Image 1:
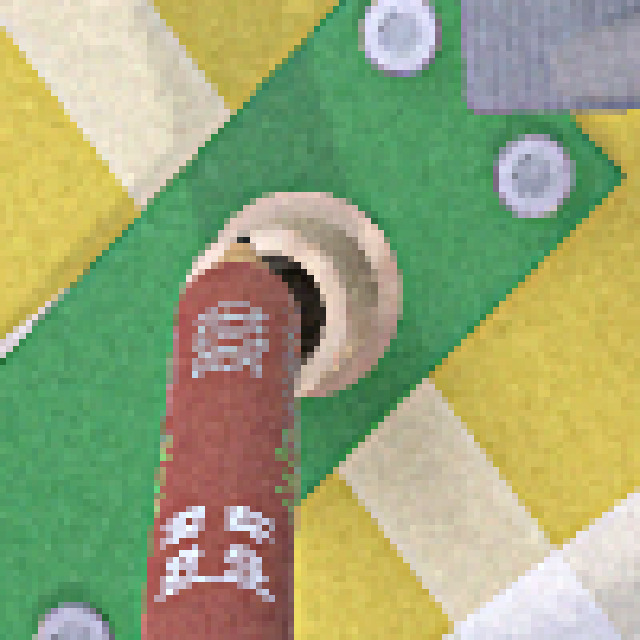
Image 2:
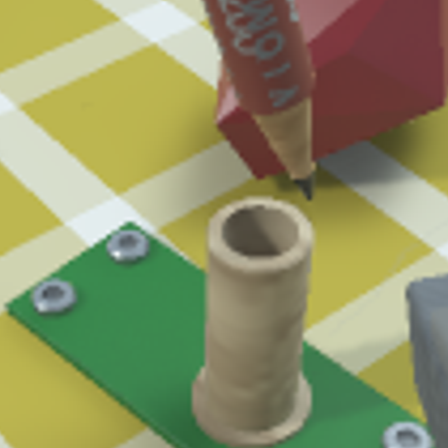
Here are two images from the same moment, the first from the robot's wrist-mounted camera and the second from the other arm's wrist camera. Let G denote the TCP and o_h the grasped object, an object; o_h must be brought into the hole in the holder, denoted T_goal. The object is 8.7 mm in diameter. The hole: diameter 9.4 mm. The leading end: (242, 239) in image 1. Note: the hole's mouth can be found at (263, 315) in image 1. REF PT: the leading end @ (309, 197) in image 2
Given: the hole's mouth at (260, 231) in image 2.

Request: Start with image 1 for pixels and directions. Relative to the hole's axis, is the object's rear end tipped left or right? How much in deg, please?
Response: right, 4°
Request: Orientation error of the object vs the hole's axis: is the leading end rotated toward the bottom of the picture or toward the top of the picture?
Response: up
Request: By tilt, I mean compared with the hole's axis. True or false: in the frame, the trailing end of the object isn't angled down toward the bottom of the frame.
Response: False
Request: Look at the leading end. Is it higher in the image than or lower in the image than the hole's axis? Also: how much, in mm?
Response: higher, 5.6 mm
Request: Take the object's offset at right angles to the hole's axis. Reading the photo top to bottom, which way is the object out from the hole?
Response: Toward the top
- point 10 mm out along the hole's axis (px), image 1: (250, 323)
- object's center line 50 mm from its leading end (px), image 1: (225, 508)
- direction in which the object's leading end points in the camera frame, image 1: [0.00, -0.56, 0.83]
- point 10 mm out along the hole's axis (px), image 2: (264, 166)
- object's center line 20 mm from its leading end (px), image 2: (269, 68)
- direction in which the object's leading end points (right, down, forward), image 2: [0.32, 0.57, 0.76]
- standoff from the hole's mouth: 4.4 mm
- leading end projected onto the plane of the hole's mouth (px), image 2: (306, 224)
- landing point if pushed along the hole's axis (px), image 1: (249, 237)
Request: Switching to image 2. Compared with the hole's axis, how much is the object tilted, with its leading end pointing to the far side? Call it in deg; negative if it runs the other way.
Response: 6
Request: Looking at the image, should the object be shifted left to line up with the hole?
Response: Yes
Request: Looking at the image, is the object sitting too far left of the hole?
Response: No
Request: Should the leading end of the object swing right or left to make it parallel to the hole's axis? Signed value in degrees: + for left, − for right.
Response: 16
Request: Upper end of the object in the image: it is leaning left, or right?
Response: left
